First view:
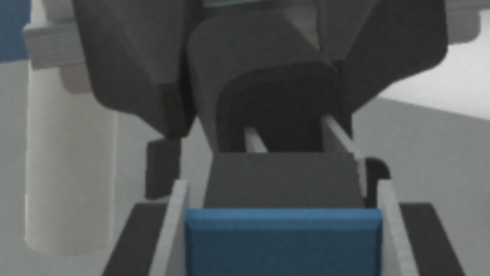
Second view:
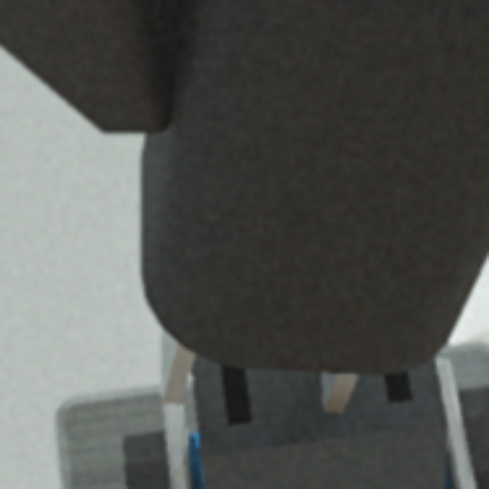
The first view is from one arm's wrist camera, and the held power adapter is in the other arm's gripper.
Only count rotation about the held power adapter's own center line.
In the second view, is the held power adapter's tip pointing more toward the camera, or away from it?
Away
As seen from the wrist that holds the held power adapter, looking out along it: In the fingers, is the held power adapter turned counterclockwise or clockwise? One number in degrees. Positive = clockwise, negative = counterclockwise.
-3
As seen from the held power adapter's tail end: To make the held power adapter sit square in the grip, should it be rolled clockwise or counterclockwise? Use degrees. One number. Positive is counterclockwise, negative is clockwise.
-3
